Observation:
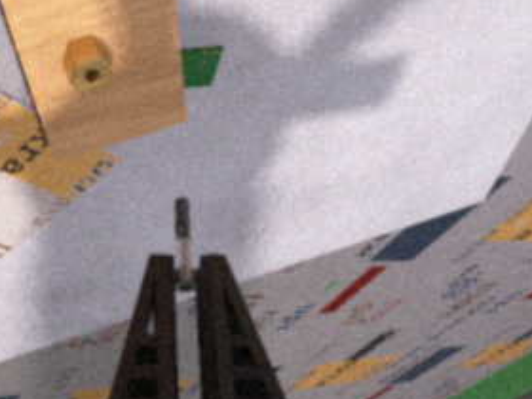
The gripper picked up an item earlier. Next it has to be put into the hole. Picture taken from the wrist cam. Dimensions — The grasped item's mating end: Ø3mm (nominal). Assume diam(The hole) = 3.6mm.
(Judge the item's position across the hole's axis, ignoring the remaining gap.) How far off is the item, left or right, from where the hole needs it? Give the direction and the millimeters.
7.0 mm right
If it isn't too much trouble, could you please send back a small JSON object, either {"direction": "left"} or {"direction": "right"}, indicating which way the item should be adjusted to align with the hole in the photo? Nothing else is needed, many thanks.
{"direction": "left"}
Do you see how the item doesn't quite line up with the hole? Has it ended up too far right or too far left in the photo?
It's ended up too far right.
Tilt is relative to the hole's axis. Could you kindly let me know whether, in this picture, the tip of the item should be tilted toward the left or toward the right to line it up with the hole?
The tip should be tilted toward the left.
